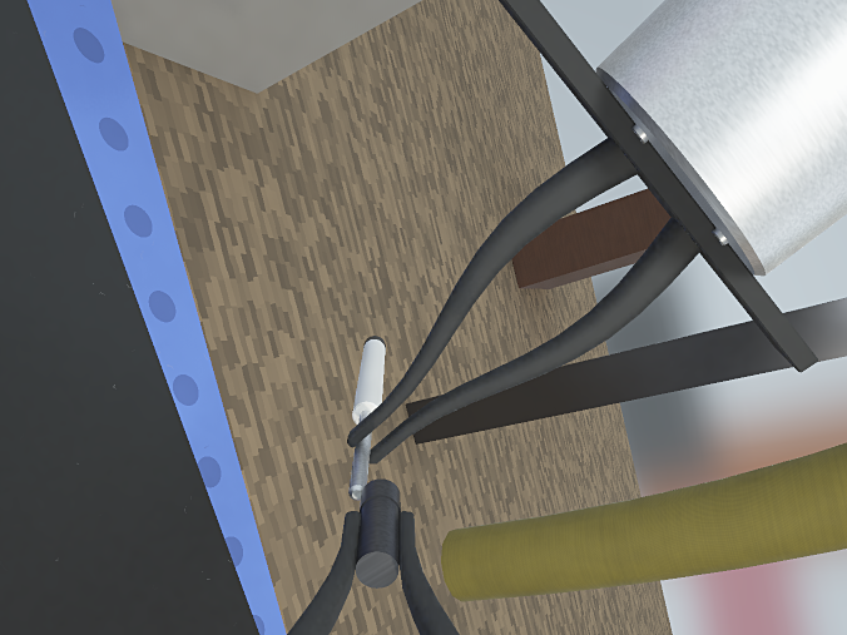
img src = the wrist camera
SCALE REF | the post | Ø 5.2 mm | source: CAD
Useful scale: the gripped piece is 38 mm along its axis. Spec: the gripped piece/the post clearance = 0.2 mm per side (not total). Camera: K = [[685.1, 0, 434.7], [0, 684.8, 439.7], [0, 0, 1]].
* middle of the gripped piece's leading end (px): [380, 495]
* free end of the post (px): [357, 494]
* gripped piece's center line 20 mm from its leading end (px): [379, 531]
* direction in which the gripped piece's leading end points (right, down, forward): [-0.05, -0.39, 0.92]
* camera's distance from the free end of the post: 20.2 cm
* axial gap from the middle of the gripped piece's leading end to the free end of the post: 0.1 mm
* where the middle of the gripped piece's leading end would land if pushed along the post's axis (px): [380, 495]
